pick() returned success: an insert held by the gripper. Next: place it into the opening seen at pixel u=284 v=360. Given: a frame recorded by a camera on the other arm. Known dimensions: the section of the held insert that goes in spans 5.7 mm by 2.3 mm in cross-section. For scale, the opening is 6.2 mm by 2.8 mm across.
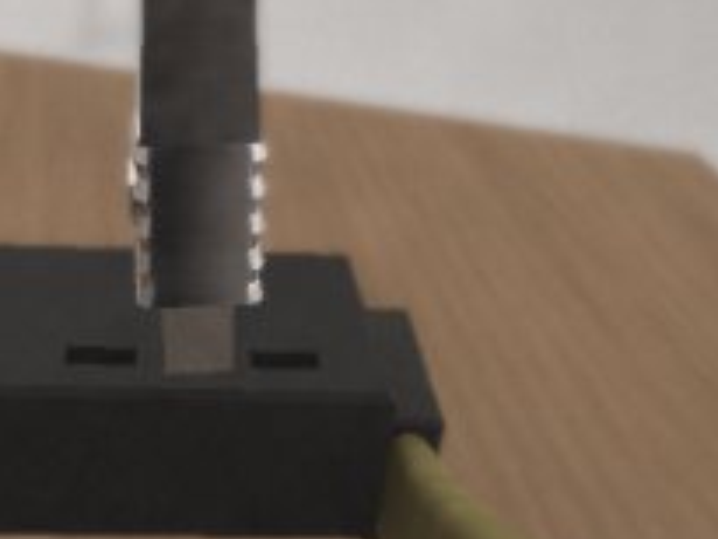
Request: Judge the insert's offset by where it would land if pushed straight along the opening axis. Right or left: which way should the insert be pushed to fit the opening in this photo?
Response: It should be pushed to the right.

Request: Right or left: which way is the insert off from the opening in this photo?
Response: It's off to the left.

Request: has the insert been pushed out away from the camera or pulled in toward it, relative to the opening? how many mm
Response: pulled in toward the camera, 6.8 mm

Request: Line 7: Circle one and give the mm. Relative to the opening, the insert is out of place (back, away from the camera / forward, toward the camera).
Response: Forward, toward the camera, 6.8 mm

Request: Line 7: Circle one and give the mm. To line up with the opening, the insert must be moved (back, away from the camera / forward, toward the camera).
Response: Back, away from the camera, 6.8 mm

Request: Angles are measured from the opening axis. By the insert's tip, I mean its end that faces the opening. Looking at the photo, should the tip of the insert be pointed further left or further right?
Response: It should be pointed further left.
